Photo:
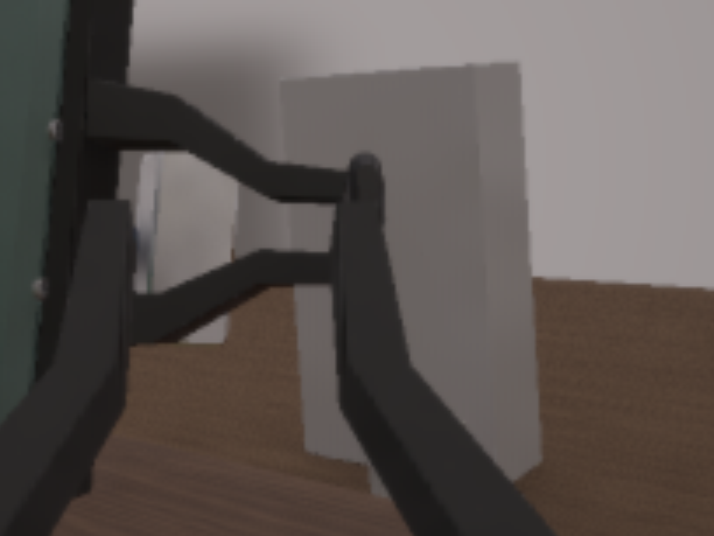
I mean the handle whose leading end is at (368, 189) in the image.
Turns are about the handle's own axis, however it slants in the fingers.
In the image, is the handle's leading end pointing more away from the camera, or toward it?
toward
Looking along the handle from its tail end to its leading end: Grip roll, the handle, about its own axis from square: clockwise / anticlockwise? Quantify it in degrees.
8 degrees clockwise
